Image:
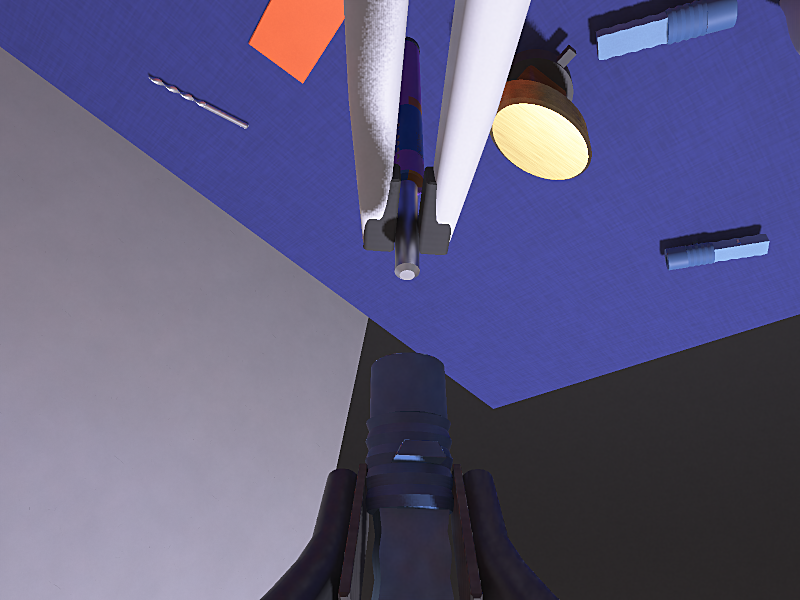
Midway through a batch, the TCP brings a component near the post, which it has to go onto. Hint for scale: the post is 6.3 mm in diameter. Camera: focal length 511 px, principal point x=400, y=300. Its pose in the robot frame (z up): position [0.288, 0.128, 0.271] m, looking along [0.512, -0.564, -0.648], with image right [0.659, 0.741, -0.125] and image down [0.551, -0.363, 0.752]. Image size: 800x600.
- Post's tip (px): x=407, y=275
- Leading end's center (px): x=407, y=367
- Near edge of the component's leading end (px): x=407, y=351
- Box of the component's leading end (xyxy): [371, 351, 444, 381]
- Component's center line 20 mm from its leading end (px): x=409, y=464
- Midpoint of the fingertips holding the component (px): x=410, y=493
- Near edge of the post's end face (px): x=407, y=270
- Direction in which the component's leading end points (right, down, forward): [-0.01, -0.85, 0.52]
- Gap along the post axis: 28.8 mm
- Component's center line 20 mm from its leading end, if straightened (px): x=408, y=460
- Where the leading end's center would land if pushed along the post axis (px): x=407, y=266

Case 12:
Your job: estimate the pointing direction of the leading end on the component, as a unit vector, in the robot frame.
[-0.21, 0.01, -0.98]

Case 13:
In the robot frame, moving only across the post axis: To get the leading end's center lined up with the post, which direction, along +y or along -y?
-y

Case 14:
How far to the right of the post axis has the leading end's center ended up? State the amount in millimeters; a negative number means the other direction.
0.0

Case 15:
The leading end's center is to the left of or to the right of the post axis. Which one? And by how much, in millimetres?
0.0 mm

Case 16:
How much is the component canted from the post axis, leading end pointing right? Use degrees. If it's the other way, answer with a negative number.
-1

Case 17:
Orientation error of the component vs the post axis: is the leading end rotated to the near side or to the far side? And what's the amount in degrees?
7° to the near side

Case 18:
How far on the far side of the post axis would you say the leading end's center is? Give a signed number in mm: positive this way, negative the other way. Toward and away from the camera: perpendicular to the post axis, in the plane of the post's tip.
-3.0

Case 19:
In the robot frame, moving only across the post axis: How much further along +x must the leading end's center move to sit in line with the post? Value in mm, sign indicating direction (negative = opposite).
2.3

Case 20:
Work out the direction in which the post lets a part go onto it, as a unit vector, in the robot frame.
[-0.10, -0.07, -0.99]
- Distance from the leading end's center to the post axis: 3.0 mm
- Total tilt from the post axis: 7°
